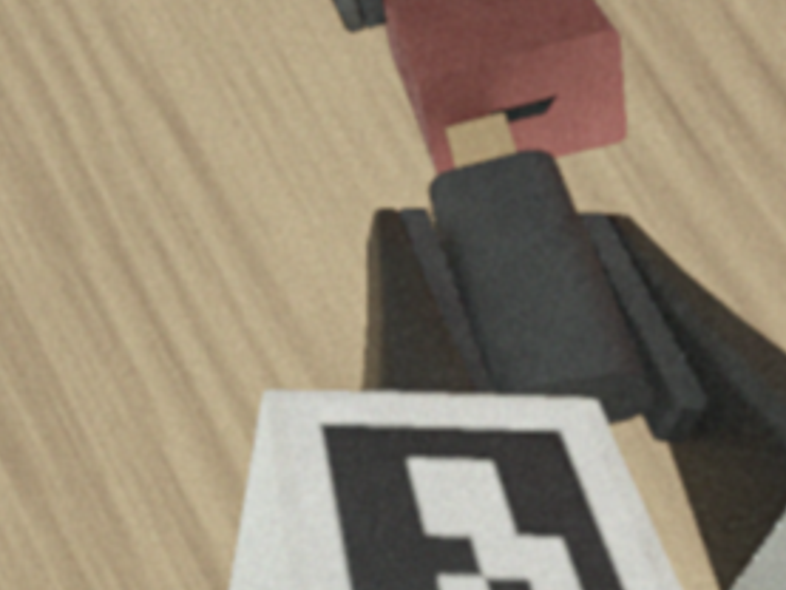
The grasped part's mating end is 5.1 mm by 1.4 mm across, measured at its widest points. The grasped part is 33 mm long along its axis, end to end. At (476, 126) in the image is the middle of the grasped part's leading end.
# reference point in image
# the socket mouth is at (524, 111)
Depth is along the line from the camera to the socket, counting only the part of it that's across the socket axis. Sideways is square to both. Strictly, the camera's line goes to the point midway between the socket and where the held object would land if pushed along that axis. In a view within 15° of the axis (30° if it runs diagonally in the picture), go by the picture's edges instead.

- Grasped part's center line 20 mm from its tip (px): (521, 278)

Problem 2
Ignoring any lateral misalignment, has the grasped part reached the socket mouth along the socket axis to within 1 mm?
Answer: Yes
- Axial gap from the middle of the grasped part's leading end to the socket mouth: 0.6 mm
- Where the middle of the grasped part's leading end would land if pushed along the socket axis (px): (474, 122)
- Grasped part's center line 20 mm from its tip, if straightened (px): (545, 279)

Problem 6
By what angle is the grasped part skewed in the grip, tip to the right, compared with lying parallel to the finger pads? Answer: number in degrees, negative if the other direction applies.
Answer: +5.4

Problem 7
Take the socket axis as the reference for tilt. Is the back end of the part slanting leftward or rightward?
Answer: It slants leftward.
